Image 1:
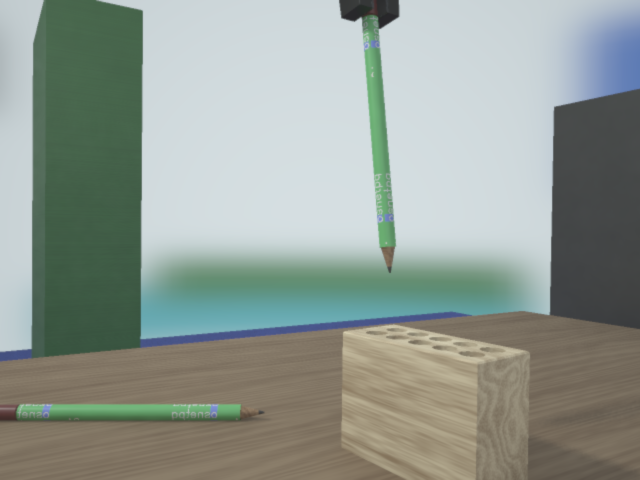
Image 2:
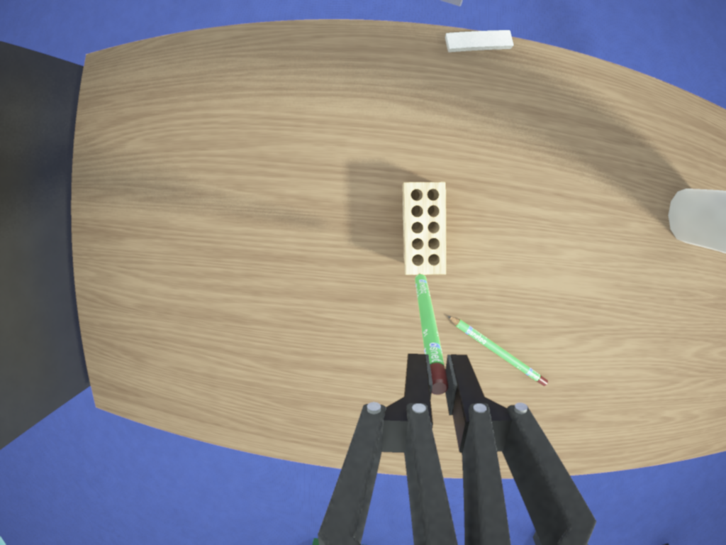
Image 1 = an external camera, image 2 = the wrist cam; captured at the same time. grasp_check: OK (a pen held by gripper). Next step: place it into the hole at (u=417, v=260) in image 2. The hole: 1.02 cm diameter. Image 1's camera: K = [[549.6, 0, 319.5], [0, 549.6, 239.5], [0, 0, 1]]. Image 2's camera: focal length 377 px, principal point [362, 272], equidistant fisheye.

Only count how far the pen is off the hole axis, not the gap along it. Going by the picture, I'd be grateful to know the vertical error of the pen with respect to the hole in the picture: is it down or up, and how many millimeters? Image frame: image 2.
Down, 5.6 mm
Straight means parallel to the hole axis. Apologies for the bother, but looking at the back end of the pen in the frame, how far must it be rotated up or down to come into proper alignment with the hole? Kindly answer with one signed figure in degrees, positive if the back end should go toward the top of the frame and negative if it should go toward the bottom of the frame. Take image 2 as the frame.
+8°
